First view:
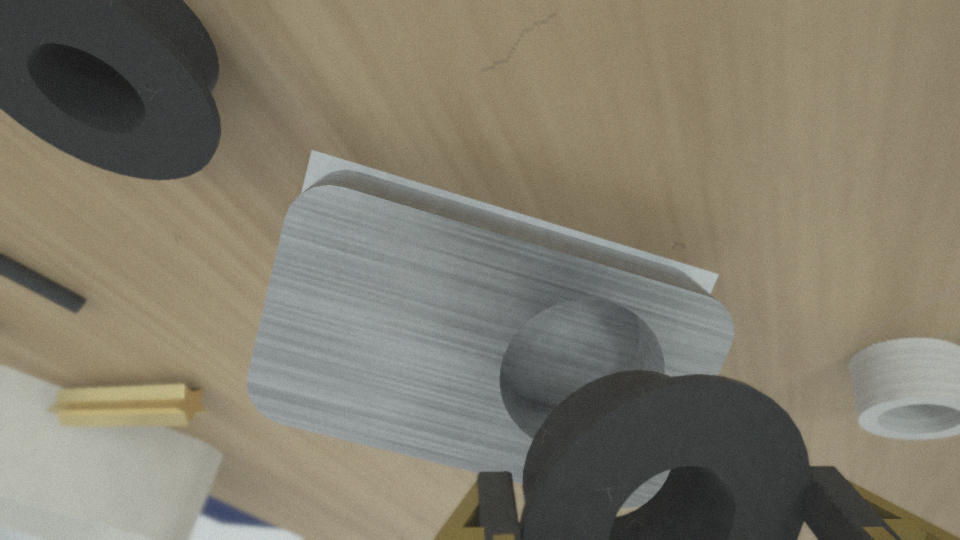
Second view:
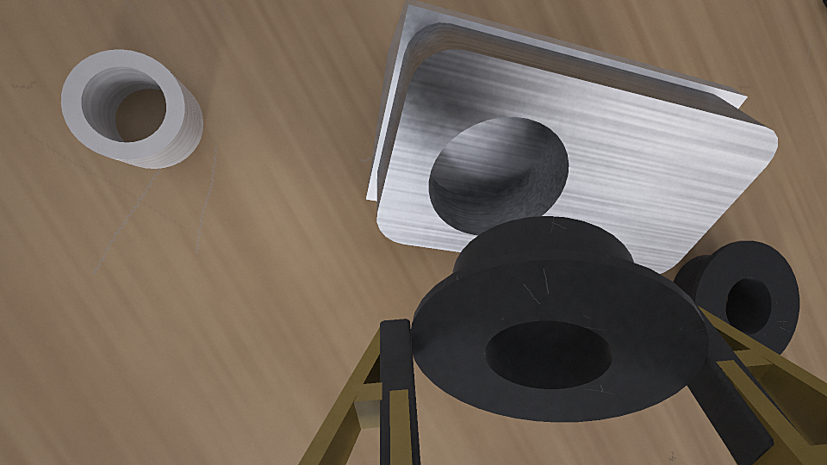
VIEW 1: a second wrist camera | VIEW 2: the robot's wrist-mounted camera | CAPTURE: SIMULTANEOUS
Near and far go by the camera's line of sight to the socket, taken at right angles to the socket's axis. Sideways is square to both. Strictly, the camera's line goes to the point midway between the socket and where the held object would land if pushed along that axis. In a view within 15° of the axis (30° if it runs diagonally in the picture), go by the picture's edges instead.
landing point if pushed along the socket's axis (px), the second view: (500, 186)
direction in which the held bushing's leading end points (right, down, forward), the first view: [-0.27, -0.27, 0.92]
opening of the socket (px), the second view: (498, 183)
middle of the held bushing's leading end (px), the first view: (619, 464)
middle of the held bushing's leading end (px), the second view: (539, 283)
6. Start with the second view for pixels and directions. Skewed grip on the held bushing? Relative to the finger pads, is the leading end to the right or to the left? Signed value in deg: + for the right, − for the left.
13
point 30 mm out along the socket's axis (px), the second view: (529, 259)
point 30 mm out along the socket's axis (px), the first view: (614, 450)
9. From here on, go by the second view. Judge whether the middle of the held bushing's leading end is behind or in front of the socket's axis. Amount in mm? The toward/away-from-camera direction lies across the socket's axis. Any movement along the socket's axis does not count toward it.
behind, 1 mm
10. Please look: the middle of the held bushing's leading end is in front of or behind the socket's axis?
behind
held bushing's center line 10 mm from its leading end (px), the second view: (543, 323)
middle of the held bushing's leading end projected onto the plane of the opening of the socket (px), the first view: (580, 373)
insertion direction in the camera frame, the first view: [-0.04, -0.29, 0.96]
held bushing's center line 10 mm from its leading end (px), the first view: (648, 499)
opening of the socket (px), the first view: (582, 377)
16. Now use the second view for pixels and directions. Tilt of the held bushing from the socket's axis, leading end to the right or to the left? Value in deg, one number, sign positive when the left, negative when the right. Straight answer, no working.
-12
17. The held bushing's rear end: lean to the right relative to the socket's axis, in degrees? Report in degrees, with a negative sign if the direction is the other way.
-12
